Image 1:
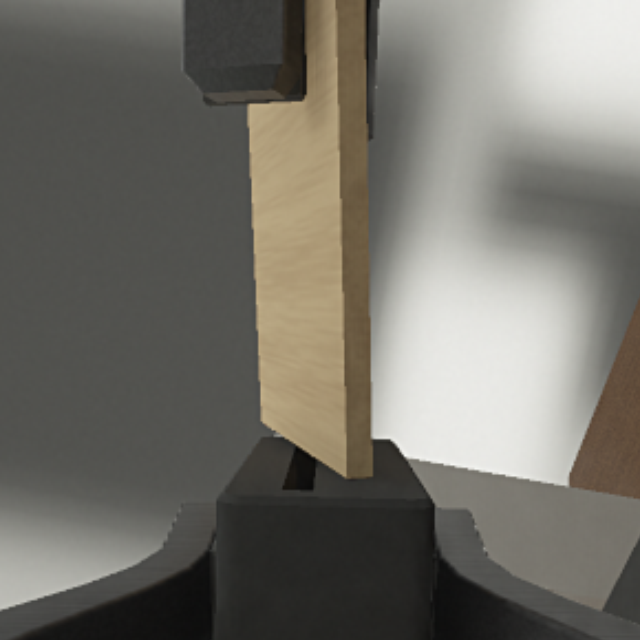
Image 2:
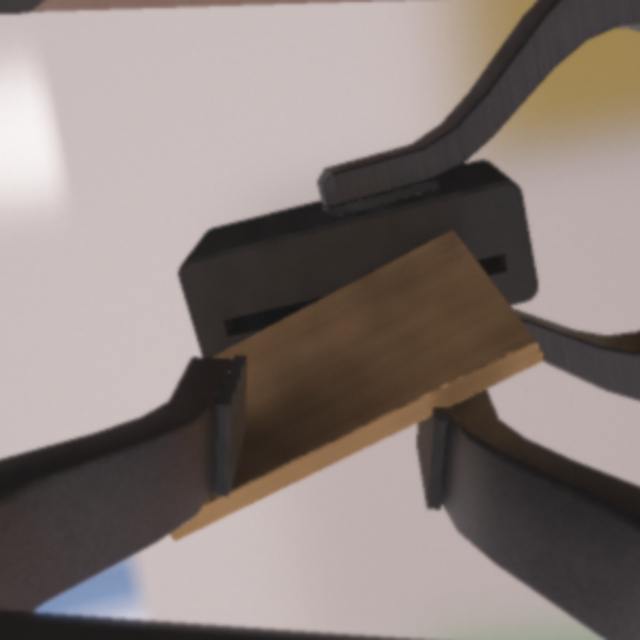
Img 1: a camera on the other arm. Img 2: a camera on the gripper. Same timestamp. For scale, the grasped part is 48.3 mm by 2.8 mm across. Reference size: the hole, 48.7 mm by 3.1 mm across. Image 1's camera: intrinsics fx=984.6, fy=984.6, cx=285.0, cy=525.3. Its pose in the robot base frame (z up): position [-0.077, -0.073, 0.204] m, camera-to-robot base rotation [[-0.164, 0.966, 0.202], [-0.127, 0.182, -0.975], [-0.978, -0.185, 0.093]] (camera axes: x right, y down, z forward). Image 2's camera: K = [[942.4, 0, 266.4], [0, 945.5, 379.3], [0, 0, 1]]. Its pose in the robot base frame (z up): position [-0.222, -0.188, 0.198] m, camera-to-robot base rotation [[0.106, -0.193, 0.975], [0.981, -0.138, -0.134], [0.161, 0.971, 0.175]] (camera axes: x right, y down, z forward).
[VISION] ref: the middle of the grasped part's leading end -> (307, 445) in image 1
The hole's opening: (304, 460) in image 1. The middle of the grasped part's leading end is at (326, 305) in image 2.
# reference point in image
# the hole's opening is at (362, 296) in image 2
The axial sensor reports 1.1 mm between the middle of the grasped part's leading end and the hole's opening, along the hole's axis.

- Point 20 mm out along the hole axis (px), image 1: (307, 291)
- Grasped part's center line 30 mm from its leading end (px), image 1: (299, 198)
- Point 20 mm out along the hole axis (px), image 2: (364, 330)
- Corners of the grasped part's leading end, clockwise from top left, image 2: (199, 363), (452, 229), (460, 243), (208, 376)
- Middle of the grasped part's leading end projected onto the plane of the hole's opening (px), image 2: (326, 303)
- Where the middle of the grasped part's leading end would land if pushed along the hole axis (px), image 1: (307, 454)
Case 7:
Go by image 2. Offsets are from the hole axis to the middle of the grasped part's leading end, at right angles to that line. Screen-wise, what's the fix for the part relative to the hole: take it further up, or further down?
Take it further up on the screen.
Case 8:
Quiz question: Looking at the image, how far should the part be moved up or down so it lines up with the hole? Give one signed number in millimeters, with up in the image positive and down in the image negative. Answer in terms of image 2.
+1.4 mm
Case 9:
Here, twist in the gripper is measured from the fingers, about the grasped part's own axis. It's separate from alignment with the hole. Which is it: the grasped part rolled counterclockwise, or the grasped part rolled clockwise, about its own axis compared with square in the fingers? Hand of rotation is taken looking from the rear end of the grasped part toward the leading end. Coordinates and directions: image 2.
Counterclockwise
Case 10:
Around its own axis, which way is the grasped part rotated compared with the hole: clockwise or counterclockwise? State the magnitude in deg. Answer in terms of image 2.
Counterclockwise, 14°
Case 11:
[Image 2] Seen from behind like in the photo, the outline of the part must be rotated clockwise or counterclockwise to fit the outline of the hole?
clockwise
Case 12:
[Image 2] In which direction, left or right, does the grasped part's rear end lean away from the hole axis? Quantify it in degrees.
Right, 4°
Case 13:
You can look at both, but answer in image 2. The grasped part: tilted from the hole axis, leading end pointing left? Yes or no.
Yes
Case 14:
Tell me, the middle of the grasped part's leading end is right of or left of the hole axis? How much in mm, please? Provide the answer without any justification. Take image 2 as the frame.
Left, 6.1 mm
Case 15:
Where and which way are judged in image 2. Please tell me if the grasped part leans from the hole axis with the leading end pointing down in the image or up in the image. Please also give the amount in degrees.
Up, 2°
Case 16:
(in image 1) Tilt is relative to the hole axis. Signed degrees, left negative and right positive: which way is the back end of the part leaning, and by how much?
-3°
